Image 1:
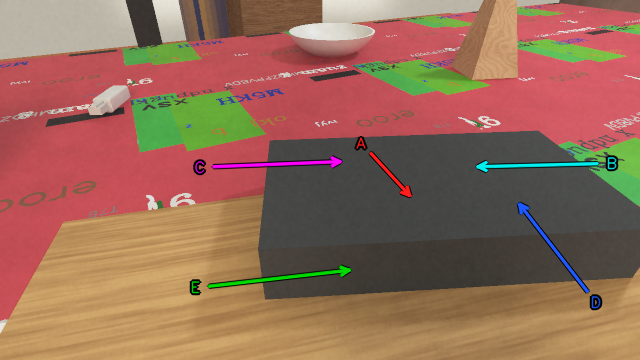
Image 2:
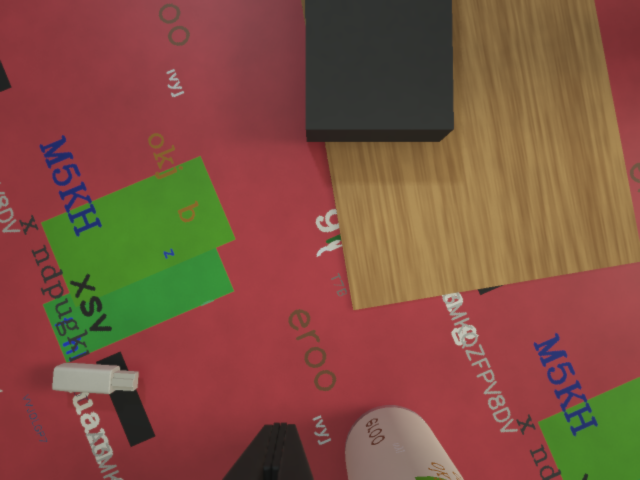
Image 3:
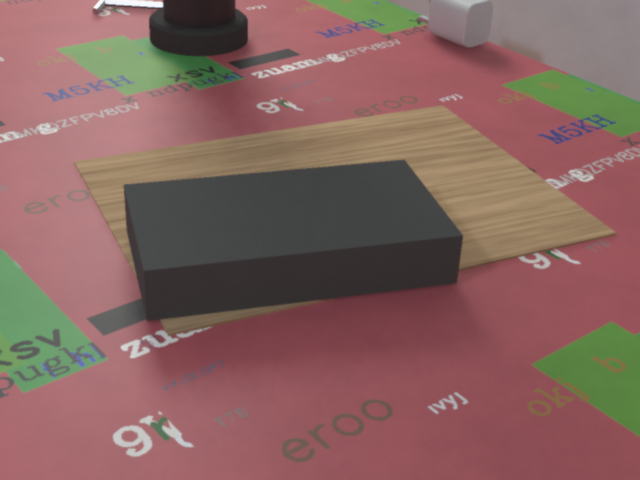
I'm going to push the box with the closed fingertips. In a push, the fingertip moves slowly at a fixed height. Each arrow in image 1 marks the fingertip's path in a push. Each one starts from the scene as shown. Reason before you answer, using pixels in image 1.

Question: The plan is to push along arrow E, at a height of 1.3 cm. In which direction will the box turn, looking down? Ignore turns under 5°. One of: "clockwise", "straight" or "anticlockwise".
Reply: Center of mass: [426, 199]
Path: [209, 286] to [349, 270]
Looking along the push, its line passes 4.2 cm right of the center of mass.
Pushing on the right turns it counterclockwise.
Answer: anticlockwise

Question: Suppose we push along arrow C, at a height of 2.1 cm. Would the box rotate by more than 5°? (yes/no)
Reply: Center of mass: [426, 199]
Path: [213, 166] to [340, 161]
Looking along the push, its line passes 3.8 cm left of the center of mass.
Pushing on the left turns it clockwise.
Answer: yes
